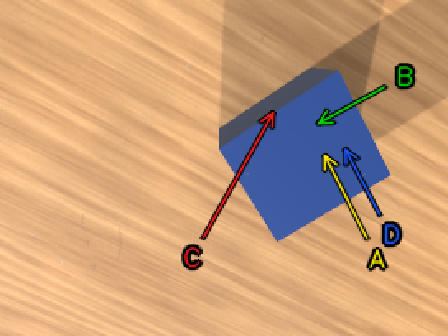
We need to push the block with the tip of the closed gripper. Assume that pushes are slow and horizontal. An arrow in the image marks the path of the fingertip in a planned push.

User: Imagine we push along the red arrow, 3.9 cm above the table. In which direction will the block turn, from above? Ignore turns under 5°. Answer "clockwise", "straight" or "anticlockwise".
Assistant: clockwise
